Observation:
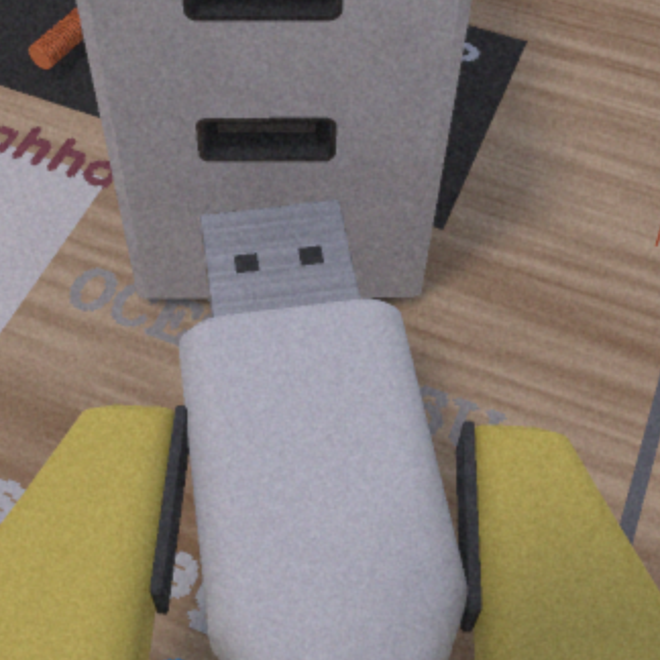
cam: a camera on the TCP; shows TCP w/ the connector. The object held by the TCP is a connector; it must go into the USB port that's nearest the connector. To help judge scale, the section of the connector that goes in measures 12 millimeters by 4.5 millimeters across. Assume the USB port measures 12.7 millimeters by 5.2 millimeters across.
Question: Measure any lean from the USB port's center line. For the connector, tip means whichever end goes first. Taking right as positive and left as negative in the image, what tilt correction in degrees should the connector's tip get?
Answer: 8°

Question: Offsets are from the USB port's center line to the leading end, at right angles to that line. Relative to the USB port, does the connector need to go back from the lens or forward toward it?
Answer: Back from the lens, 6 mm.
